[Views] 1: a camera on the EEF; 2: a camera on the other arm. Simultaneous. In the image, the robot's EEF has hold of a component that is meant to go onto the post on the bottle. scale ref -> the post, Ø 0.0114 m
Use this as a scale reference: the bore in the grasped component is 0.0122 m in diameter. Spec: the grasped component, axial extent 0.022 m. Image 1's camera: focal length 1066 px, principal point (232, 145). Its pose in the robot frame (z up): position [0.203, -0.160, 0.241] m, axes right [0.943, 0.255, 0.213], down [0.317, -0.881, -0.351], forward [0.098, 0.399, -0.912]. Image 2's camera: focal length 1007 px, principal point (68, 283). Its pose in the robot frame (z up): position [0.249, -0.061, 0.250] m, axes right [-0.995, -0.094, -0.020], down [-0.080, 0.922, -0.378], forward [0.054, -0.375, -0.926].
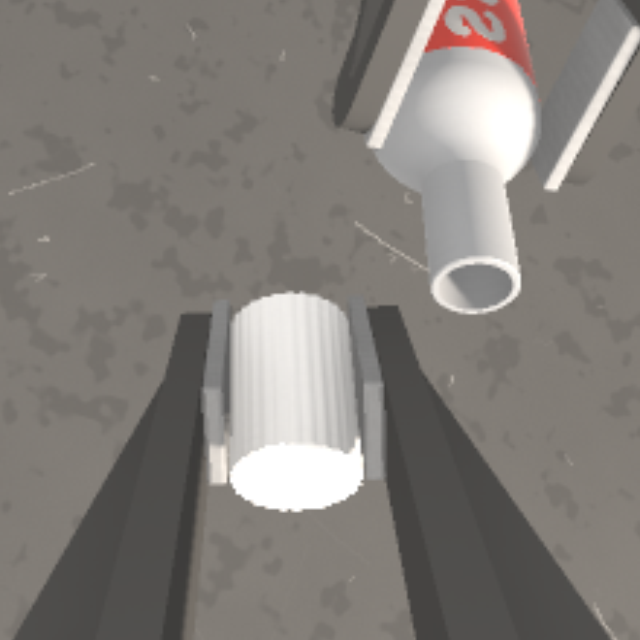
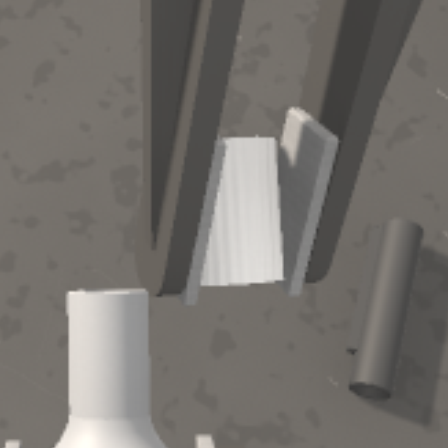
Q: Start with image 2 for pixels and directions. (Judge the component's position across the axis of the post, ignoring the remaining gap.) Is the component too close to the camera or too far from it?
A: Too far
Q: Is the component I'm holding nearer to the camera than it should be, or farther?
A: It's farther than it should be.
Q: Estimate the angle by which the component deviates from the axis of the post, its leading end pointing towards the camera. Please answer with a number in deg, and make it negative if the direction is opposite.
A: -1
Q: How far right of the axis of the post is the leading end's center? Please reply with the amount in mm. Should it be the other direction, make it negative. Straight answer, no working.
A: +18.4
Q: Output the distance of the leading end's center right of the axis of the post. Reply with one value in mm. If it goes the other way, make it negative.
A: +18.4
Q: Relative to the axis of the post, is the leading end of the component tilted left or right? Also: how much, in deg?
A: 3 deg right
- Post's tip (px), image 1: (475, 287)
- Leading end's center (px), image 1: (289, 329)
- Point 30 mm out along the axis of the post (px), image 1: (505, 509)
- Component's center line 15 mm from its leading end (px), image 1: (294, 428)
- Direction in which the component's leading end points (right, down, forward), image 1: [0.00, -0.69, 0.72]
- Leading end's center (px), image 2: (232, 282)
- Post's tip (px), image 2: (107, 290)
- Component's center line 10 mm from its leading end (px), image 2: (228, 218)
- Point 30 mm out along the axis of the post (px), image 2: (104, 77)
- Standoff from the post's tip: 0.6 mm
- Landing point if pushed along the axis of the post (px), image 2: (232, 286)
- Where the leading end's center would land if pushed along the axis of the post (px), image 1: (289, 325)
